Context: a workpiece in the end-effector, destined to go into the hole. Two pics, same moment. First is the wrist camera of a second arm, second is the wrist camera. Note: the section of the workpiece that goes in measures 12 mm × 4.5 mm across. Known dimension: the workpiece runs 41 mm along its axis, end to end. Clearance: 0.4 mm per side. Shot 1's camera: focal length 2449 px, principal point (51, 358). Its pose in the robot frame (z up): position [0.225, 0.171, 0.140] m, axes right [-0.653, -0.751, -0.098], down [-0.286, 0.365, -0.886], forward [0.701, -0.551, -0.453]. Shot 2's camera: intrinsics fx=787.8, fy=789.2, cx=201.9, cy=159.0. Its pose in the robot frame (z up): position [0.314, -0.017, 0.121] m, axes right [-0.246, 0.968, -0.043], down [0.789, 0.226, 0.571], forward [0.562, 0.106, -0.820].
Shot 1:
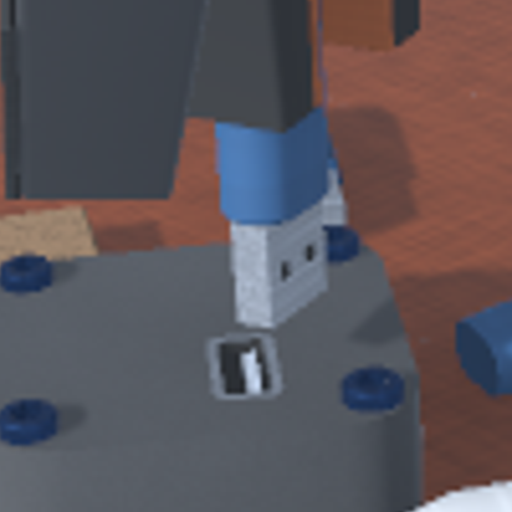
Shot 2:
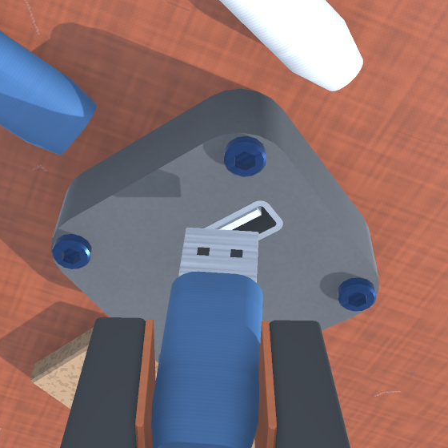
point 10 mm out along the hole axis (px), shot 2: (238, 269)

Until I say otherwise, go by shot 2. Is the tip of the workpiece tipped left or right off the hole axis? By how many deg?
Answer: right, 3°

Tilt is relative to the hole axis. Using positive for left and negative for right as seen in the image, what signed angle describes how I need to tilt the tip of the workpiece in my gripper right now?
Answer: 3°
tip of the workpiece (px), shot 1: (282, 306)
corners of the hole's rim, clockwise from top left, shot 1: (215, 342), (262, 338), (273, 391), (224, 395)
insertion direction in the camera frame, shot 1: [0.10, 0.89, 0.45]

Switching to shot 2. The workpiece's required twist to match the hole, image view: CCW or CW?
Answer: CCW

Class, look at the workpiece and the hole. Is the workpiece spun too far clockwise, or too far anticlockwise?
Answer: clockwise
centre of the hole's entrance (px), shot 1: (244, 366)
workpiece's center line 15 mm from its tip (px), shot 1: (274, 177)
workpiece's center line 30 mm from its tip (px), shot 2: (207, 388)
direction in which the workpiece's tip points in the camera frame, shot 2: [0.09, -0.59, 0.80]
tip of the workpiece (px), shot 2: (222, 238)
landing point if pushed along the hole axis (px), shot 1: (286, 361)
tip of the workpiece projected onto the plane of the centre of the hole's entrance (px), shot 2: (223, 213)

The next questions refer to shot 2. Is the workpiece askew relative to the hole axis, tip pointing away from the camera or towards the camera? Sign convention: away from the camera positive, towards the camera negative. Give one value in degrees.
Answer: -2

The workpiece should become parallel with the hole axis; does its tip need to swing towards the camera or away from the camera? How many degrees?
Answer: away, 2°
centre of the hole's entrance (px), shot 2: (239, 230)
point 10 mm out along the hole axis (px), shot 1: (238, 284)
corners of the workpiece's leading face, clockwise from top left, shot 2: (186, 226), (258, 230), (257, 251), (186, 246)

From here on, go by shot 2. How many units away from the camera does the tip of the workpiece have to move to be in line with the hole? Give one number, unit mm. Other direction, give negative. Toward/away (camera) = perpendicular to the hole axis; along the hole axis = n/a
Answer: 3.7

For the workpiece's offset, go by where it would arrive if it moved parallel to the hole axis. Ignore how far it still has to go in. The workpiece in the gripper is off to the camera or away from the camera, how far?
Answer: To the camera, 3.7 mm.
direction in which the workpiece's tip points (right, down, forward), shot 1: [0.10, 0.91, 0.41]
